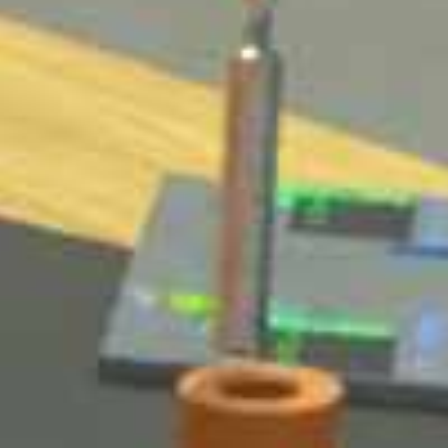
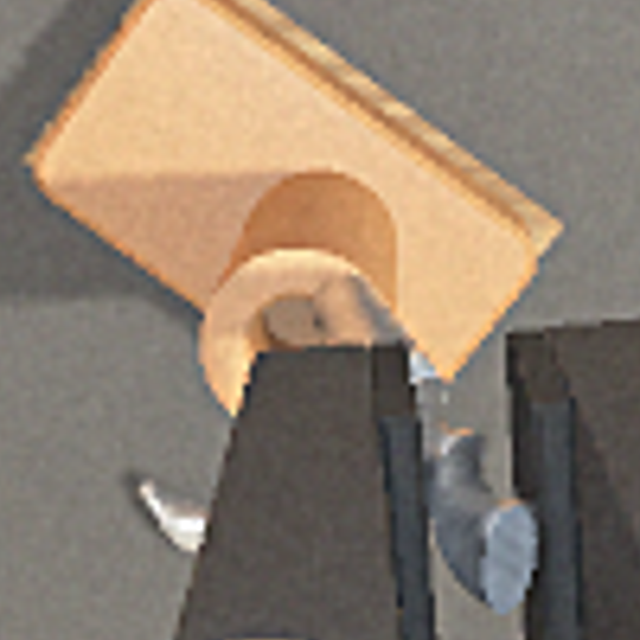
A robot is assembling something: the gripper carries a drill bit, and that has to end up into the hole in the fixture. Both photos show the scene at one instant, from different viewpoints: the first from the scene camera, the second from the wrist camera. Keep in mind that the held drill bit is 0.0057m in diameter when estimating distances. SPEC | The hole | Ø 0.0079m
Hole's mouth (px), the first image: [260, 386]
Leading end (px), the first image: [238, 351]
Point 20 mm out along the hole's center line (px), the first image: [264, 190]
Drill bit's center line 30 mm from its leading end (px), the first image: [255, 49]
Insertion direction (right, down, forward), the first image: [-0.01, 0.93, 0.36]
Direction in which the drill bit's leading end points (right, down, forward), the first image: [-0.05, 0.97, 0.22]
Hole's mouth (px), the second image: [297, 345]
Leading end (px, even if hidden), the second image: [345, 306]
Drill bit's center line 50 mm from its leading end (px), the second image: [451, 470]
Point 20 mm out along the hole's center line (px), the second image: [284, 404]
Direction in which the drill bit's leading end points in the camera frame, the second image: [-0.03, -0.25, 0.97]
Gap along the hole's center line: 2 mm
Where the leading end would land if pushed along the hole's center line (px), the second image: [346, 301]
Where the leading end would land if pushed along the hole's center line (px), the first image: [237, 371]
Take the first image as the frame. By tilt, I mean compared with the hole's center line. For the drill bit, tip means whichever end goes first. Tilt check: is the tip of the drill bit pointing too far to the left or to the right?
left
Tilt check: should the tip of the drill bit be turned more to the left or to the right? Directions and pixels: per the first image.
right
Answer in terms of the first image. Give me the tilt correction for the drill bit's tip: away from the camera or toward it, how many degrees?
Away from the camera, 8.3°
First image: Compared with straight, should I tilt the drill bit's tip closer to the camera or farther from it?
Farther from the camera.
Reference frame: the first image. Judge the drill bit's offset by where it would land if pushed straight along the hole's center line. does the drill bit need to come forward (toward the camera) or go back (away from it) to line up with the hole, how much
forward, 5 mm
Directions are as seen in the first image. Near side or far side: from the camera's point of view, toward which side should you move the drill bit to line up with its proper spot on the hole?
Near side
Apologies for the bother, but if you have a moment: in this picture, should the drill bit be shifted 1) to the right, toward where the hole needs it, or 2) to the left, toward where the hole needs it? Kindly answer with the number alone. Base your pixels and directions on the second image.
2
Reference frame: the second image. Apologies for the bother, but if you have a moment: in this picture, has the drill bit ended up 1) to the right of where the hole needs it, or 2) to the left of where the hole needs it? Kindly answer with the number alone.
1
